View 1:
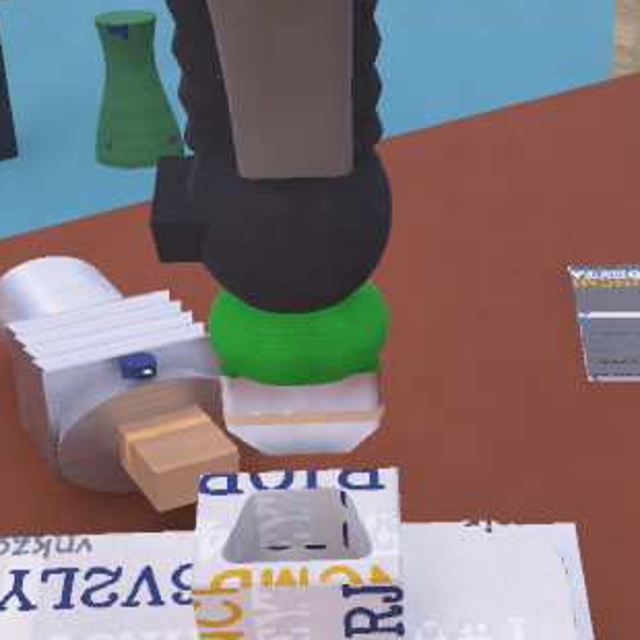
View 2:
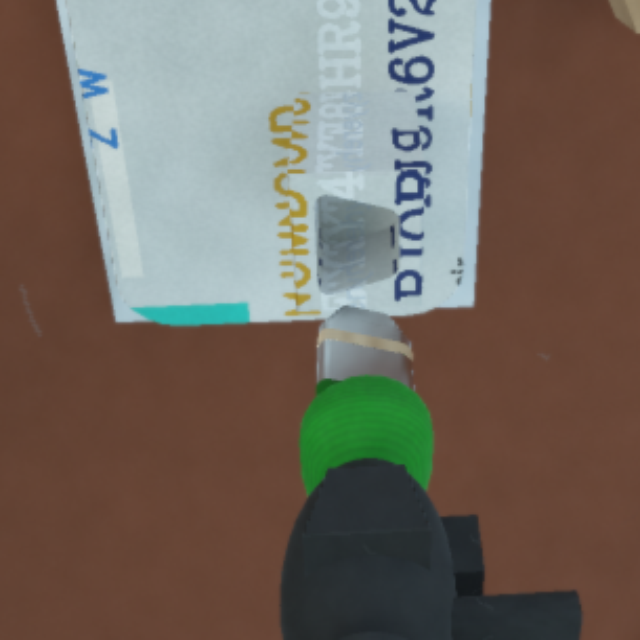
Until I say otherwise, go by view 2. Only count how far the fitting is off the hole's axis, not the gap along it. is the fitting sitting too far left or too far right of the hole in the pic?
too far right
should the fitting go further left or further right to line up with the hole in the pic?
further left
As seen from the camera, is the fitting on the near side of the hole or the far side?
far
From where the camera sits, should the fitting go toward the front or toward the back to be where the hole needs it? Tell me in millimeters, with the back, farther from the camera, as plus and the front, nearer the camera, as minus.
-1.8 mm
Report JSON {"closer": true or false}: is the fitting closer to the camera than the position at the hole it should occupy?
{"closer": false}
